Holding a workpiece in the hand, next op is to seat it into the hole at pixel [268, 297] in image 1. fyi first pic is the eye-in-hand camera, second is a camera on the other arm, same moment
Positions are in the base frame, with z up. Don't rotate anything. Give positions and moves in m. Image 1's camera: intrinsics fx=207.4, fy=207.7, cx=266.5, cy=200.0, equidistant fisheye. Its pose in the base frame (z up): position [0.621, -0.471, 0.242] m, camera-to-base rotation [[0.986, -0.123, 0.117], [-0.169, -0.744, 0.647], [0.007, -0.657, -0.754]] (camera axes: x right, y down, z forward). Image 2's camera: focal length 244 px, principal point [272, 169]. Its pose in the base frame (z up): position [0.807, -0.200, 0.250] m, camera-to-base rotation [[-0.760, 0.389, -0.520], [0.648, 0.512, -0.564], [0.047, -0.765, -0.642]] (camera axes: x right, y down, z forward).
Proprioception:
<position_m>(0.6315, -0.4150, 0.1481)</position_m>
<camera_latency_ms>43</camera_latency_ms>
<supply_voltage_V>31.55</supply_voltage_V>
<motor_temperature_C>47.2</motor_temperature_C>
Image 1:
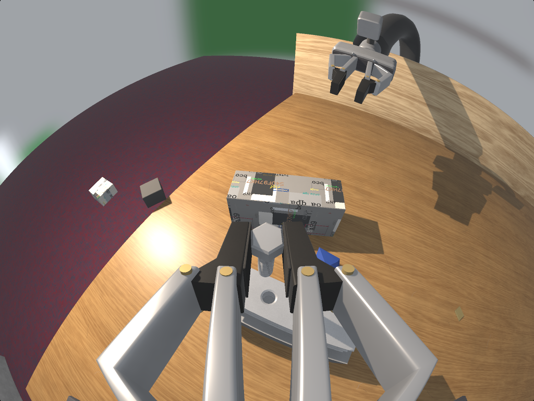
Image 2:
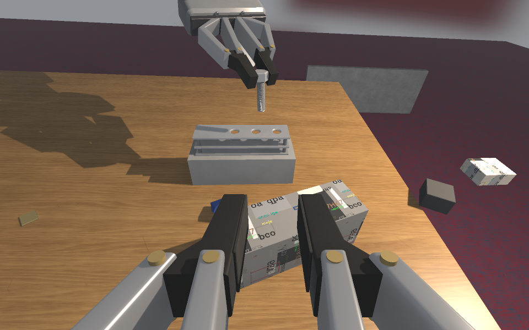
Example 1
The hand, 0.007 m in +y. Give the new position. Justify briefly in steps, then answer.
Now at (0.6315, -0.4150, 0.1481)
Move by (0.0000, 0.0070, 0.0000)
x: 0.6315 + 0.0000 = 0.6315
y: -0.4150 + 0.0070 = -0.4080
z: 0.1481 + 0.0000 = 0.1481
Answer: (0.6315, -0.4080, 0.1481)
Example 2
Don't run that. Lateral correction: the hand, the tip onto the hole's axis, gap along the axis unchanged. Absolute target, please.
(0.6326, -0.4252, 0.1481)
